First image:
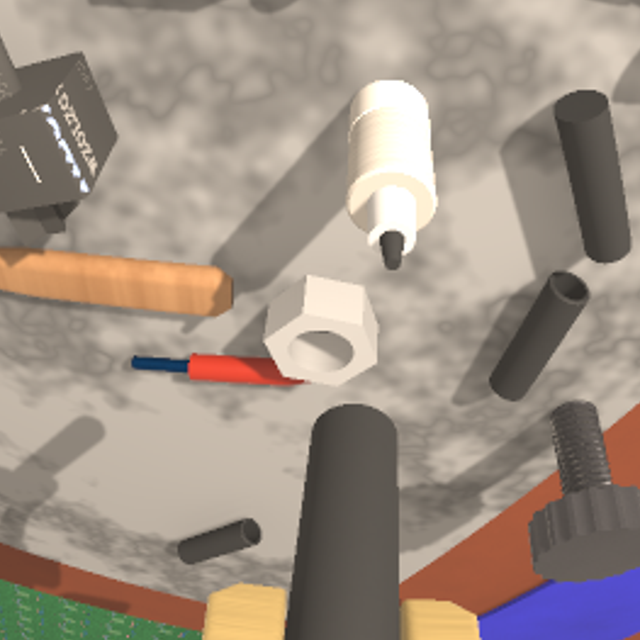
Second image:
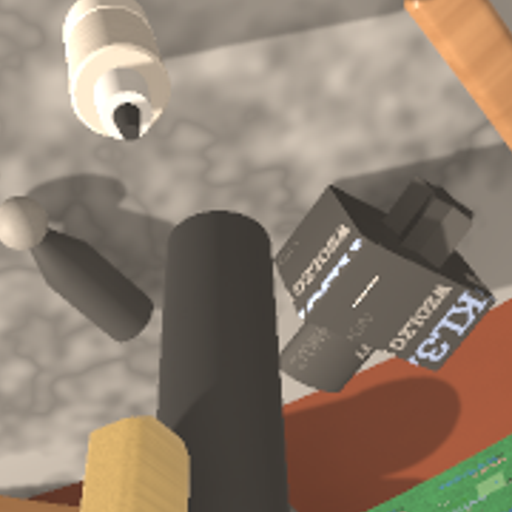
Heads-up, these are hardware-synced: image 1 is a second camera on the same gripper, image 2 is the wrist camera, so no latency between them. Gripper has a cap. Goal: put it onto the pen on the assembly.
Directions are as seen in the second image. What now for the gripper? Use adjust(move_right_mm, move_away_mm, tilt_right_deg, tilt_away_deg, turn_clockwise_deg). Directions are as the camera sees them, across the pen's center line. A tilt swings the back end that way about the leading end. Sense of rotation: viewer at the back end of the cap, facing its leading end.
adjust(-6.3, -2.3, 13, -9, 0)
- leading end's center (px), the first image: (354, 435)
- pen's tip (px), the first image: (392, 264)
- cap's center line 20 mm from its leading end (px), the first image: (347, 546)
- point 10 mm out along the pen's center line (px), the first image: (393, 310)
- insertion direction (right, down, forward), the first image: [0.04, -0.64, 0.77]
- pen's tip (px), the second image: (130, 133)
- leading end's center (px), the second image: (218, 246)
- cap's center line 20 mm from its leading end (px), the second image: (219, 393)
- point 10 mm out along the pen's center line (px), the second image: (139, 165)
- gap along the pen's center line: 29.7 mm
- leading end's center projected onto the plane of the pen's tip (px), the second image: (177, 134)
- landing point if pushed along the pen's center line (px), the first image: (359, 282)
